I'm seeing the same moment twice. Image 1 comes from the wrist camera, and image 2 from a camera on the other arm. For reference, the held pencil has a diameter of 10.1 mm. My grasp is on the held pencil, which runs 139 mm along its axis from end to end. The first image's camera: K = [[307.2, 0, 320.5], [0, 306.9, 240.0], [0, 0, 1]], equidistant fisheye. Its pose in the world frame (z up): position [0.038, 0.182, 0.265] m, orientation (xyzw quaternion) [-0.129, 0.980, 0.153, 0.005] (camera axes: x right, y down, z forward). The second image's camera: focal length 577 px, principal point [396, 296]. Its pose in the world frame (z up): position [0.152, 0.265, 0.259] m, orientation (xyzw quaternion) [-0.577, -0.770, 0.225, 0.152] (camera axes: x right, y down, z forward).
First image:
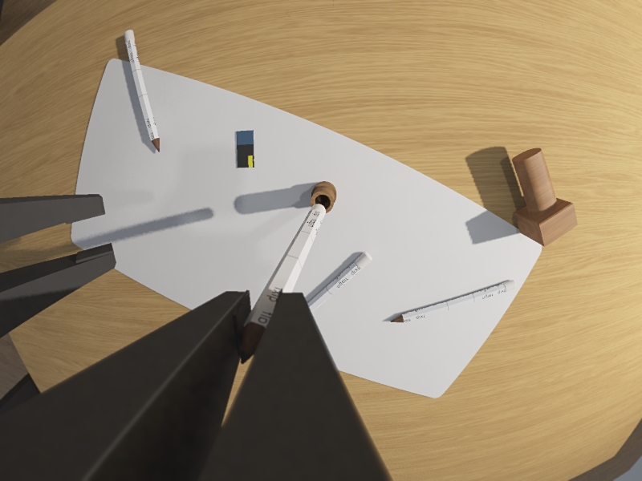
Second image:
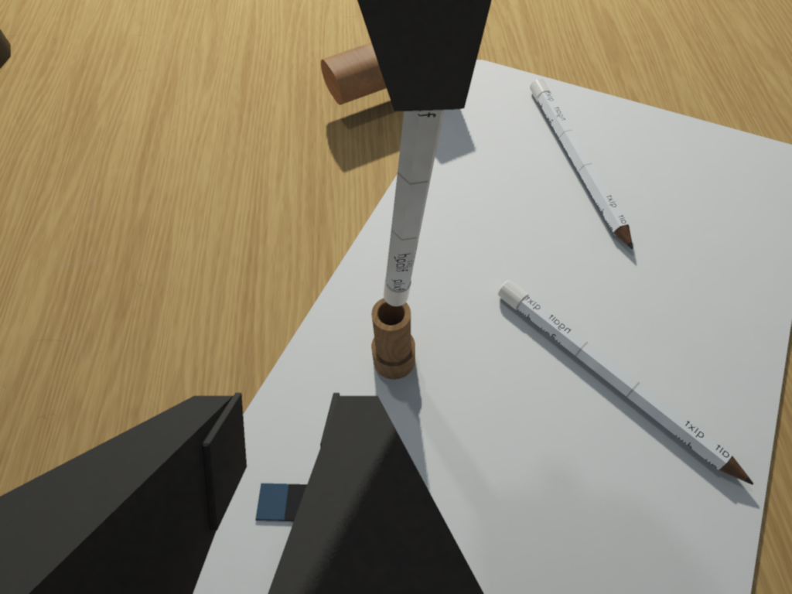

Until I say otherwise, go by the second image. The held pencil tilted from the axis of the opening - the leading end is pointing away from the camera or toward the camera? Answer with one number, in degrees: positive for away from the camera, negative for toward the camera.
6
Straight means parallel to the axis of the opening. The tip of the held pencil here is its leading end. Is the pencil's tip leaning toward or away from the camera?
It's leaning away from the camera.
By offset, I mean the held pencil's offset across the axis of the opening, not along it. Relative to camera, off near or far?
Near
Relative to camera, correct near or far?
Far
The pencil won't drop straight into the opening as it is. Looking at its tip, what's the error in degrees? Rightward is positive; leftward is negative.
-5°
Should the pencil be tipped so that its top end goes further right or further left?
left
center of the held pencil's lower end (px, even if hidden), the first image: [318, 210]
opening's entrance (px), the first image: [322, 202]
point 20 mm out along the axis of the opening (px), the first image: [320, 208]
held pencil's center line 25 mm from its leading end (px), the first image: [311, 223]
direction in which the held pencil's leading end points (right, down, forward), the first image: [0.14, -0.39, 0.91]
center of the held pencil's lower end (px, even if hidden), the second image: [395, 295]
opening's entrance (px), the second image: [391, 313]
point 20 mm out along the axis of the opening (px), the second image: [389, 288]
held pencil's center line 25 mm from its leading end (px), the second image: [400, 265]
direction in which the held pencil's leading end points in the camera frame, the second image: [-0.07, 0.43, 0.90]
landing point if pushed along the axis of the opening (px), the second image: [396, 317]
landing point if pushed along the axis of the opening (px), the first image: [319, 205]
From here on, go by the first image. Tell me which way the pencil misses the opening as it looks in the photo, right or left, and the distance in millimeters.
Left, 1.8 millimeters
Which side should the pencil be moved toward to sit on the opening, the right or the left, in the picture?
right
